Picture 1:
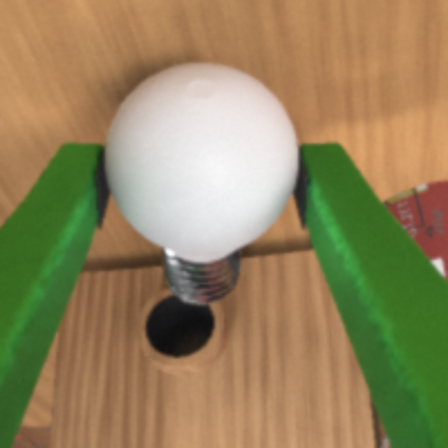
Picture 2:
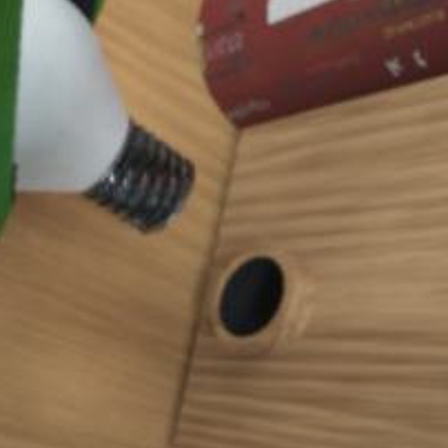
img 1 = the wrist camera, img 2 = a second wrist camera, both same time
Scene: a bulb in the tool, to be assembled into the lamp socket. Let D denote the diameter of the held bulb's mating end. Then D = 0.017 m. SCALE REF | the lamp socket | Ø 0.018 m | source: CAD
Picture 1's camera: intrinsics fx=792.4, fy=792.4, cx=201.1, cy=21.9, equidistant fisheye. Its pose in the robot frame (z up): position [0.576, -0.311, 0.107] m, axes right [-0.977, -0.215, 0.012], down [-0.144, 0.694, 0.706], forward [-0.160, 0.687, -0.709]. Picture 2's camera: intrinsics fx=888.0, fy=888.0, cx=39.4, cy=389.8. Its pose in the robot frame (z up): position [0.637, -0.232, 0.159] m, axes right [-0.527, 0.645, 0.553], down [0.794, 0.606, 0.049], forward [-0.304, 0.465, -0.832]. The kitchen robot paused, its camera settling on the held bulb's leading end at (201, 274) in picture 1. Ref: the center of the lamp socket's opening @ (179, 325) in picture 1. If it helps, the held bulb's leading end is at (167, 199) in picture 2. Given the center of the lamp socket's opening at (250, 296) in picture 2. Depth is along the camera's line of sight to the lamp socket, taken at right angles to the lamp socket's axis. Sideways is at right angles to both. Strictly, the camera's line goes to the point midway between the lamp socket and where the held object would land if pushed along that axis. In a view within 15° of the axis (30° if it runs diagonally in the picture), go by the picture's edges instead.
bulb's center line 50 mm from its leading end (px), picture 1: (201, 112)
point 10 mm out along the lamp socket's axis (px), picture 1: (170, 309)
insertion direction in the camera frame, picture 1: [0.19, 0.69, 0.69]
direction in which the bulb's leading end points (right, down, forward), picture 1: [0.00, 0.79, 0.62]
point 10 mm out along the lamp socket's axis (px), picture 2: (217, 282)
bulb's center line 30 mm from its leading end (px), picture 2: (43, 113)
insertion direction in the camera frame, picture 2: [0.80, 0.24, 0.55]
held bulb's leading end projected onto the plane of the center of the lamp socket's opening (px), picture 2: (263, 246)
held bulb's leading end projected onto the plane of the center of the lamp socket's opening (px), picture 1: (223, 322)
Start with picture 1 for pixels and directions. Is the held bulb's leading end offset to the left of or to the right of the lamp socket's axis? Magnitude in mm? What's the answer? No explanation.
right, 9.9 mm
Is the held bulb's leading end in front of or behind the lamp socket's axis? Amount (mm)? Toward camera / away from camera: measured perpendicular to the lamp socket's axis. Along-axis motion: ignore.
in front, 4.8 mm
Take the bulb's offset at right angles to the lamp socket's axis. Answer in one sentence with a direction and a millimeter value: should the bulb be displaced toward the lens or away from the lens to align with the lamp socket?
It should be displaced 4.8 mm away from the lens.
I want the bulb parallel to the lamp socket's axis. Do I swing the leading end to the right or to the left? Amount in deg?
right, 13 degrees
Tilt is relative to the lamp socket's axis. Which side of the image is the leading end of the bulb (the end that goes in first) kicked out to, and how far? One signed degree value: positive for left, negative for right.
13°
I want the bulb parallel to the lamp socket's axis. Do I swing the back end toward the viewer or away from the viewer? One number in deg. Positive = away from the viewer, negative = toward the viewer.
-2
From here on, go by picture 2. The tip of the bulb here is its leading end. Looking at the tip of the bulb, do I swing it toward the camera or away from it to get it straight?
Away
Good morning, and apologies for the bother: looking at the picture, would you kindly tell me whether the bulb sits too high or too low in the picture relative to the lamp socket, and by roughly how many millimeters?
Too high, by 10.4 mm
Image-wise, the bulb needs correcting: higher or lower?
Lower
